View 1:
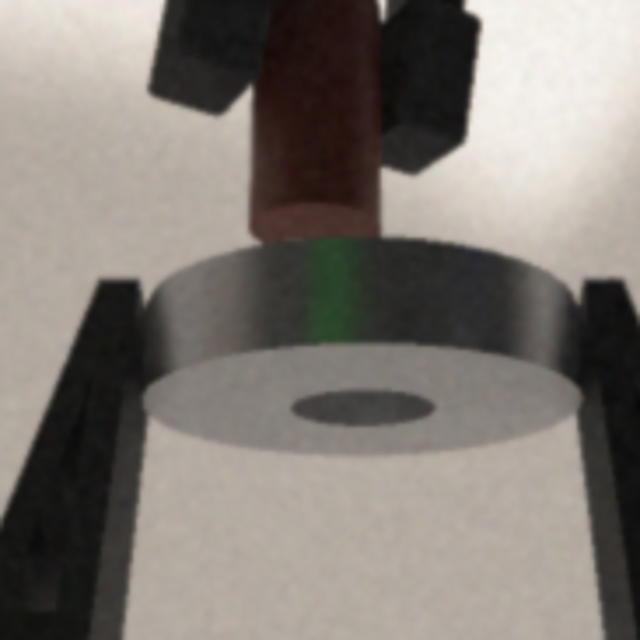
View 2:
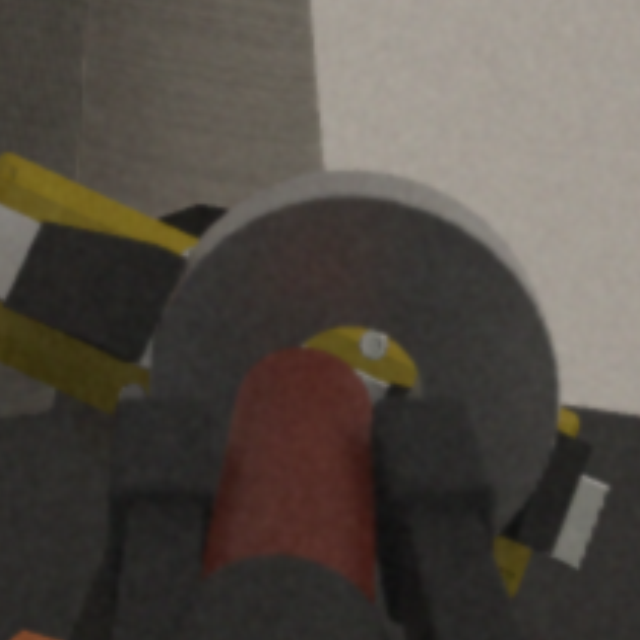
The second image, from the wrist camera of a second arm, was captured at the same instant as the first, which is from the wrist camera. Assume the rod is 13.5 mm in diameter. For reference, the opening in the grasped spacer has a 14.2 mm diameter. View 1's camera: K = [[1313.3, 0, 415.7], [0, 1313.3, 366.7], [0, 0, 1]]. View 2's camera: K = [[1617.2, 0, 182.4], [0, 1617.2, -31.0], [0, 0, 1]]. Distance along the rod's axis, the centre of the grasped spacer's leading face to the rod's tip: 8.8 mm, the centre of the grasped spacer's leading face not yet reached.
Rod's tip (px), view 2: [303, 413]
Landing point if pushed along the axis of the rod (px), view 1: [362, 232]
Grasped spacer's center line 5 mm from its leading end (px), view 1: [363, 362]
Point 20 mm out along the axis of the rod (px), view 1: [314, 422]
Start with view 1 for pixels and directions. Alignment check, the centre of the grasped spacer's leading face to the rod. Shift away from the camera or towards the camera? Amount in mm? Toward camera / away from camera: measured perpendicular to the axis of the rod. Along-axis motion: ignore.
Towards, 0.6 mm
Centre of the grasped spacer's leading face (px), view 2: [351, 393]
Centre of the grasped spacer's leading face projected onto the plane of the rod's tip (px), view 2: [351, 427]
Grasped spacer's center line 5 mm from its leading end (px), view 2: [352, 375]
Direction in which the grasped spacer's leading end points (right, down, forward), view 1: [-0.02, -0.96, 0.28]
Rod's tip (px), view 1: [315, 230]
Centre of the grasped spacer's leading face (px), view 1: [363, 314]
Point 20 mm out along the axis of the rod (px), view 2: [310, 341]
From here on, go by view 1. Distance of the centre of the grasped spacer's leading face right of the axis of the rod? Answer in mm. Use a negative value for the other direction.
4.8
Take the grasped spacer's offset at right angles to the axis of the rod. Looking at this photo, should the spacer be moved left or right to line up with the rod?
It should be moved left.
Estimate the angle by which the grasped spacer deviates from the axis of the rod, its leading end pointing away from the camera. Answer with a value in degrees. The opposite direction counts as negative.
0
